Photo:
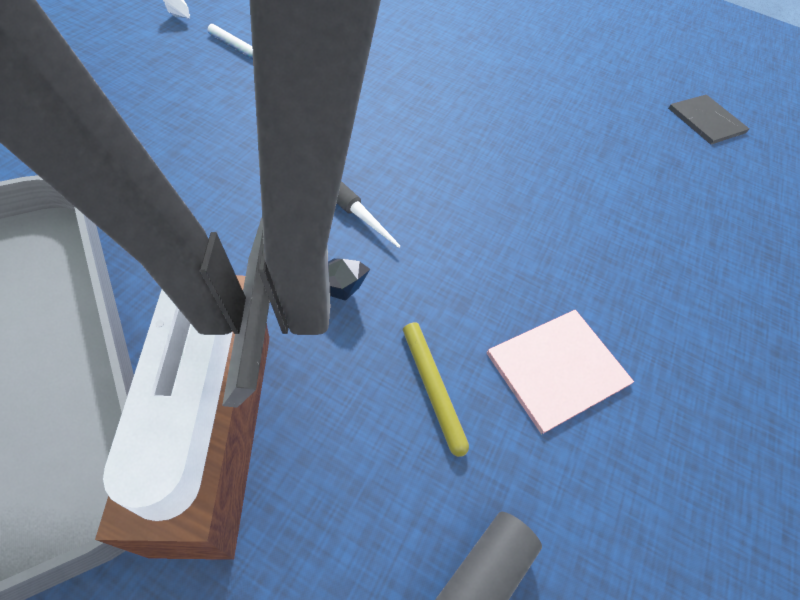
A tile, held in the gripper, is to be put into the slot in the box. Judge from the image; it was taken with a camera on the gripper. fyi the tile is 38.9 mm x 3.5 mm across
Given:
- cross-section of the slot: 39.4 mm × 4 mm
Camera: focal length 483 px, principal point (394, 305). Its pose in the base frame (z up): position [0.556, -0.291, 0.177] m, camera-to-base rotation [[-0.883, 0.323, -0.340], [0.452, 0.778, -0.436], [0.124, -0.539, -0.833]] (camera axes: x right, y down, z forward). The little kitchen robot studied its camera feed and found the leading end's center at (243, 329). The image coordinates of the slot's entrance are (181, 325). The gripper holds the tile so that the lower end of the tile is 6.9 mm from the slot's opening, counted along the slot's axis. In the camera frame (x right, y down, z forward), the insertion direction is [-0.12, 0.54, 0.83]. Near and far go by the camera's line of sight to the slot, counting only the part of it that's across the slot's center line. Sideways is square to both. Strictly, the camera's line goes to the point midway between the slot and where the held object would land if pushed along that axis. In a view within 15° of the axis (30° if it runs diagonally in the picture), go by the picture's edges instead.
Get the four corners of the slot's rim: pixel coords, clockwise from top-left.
(190, 266), (204, 267), (170, 395), (153, 394)
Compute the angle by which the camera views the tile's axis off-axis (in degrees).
14
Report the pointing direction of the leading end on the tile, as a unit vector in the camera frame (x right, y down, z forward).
[-0.38, 0.27, 0.88]
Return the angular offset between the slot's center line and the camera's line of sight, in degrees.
34
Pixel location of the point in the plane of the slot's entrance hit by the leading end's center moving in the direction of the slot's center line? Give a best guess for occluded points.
(246, 342)
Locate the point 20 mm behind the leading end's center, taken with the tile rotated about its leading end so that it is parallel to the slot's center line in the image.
(230, 284)
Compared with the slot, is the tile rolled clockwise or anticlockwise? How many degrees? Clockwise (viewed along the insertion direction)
0°
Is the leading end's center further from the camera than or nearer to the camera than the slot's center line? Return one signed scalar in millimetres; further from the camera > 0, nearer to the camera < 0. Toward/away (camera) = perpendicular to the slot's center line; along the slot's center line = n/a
-11.8
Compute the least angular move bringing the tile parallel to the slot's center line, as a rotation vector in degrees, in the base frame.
[20, 7, 0]
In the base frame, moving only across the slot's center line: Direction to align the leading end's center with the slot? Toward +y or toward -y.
-y
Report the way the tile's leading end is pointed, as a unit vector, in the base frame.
[0.12, -0.35, -0.93]
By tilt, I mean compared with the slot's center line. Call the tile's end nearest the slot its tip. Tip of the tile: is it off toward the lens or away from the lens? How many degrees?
Away from the lens, 20°
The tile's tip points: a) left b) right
a
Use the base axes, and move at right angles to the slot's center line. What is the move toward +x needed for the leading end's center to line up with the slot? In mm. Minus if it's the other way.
13.9
